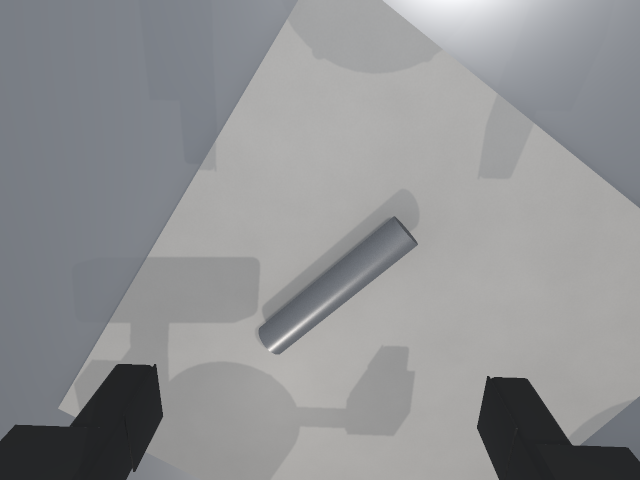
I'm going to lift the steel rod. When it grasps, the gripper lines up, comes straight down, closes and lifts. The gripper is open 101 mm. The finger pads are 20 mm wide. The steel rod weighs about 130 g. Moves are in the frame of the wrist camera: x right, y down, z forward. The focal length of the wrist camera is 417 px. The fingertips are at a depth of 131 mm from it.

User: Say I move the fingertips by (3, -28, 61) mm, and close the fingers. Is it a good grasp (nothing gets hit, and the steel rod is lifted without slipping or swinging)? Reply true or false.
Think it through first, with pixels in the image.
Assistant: Open fingertips: (217, 282) and (437, 289)
Their height above the table: 6 mm
Way in: clear.
The fingers overlap it by 10 mm from their tips.
Width at the pads: 40 mm
Once gripped, the pads press on it head-on.
Weight: about 130 g
Center of mass: (334, 288), 0 mm horizontally from the middle of where it's gripped
The pads can hold that.
Answer: true
